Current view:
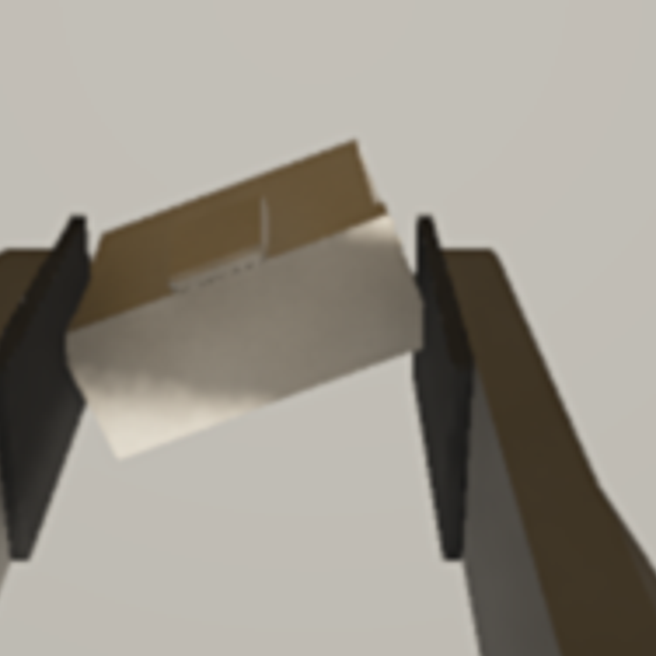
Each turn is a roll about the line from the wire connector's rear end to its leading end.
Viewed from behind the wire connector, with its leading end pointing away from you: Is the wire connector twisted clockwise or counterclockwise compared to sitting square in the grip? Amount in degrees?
20° counterclockwise
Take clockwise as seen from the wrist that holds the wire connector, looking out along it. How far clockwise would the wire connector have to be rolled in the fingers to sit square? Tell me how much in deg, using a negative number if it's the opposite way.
+20
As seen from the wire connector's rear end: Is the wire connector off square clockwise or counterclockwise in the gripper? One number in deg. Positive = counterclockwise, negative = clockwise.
+20
